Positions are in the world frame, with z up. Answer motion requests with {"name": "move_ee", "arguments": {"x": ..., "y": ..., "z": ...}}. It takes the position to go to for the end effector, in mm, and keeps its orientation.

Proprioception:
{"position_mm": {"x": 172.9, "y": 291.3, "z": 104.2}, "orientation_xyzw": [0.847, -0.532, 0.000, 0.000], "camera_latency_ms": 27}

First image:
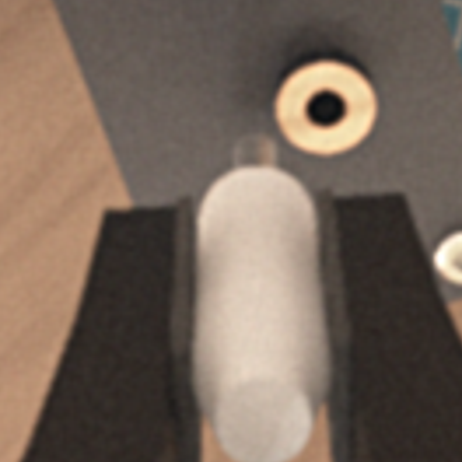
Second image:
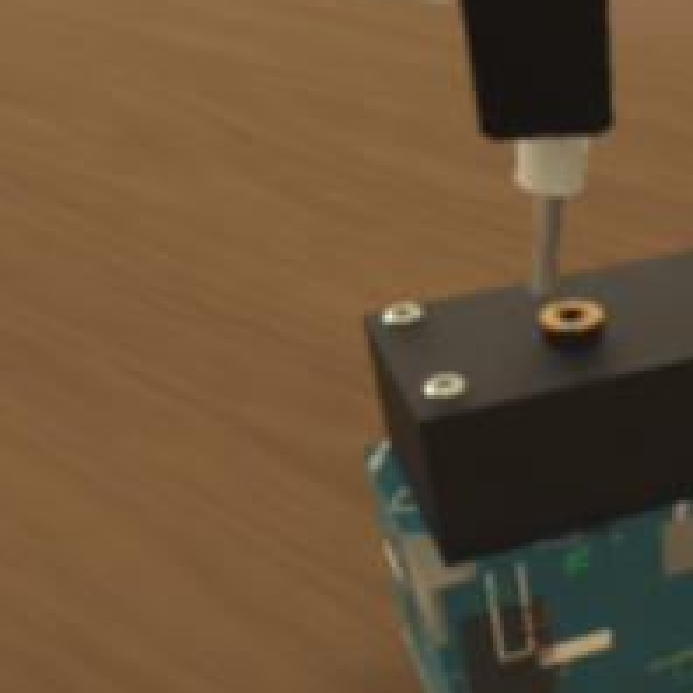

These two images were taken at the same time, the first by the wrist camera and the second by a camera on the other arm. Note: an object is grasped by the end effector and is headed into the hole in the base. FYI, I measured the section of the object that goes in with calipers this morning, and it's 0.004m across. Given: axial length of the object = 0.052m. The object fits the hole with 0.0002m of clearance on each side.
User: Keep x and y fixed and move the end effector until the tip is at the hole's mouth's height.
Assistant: {"name": "move_ee", "arguments": {"x": 172.9, "y": 291.3, "z": 103.8}}
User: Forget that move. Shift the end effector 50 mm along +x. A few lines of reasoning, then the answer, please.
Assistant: Now at {"x": 172.9, "y": 291.3, "z": 104.2}
Move by {"x": 50.0, "y": 0.0, "z": 0.0}
x: 172.9 + 50.0 = 222.9
y: 291.3 + 0.0 = 291.3
z: 104.2 + 0.0 = 104.2
Final answer: {"name": "move_ee", "arguments": {"x": 222.9, "y": 291.3, "z": 104.2}}
